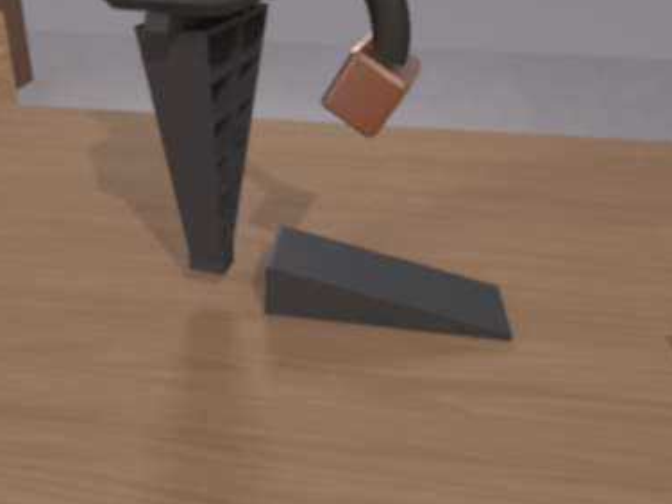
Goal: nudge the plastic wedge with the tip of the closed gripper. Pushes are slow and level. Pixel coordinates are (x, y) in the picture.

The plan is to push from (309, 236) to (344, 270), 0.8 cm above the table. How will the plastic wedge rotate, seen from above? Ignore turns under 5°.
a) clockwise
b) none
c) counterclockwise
b
